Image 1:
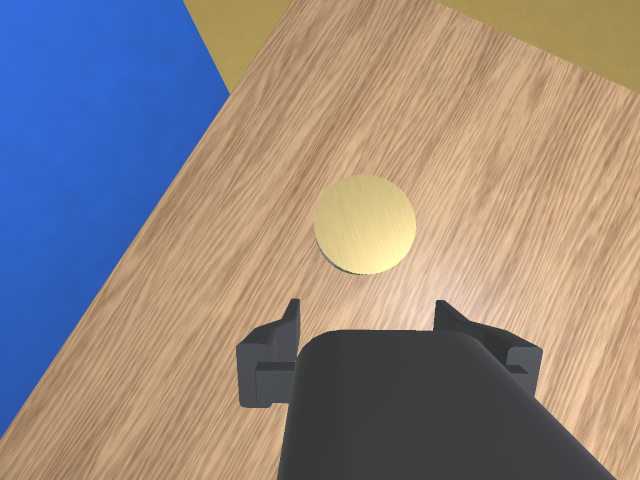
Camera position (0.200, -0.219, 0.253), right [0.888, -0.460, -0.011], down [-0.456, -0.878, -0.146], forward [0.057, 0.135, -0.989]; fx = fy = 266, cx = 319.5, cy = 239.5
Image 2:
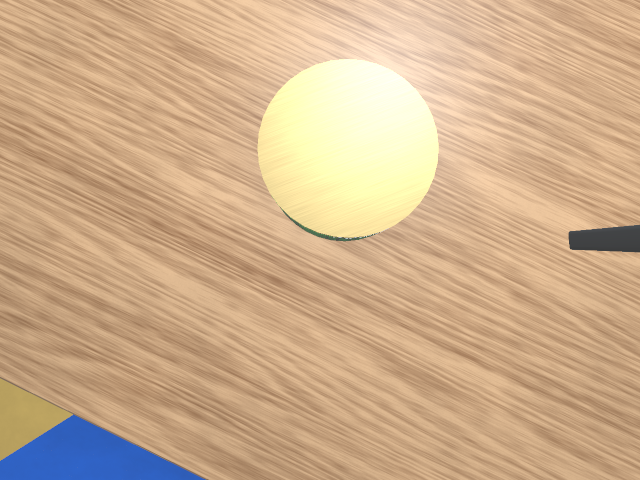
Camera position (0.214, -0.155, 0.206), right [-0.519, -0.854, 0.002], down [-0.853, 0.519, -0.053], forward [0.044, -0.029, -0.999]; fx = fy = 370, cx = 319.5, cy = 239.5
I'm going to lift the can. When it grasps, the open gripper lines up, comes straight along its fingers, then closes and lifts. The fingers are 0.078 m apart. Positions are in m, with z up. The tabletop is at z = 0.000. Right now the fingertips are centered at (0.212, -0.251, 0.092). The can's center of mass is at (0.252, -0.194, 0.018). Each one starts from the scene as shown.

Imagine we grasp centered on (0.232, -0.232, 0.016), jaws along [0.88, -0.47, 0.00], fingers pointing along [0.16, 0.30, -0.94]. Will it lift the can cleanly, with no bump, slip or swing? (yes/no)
no

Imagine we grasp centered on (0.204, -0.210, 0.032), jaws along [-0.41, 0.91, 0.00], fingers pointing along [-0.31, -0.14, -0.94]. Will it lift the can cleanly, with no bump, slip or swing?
No.
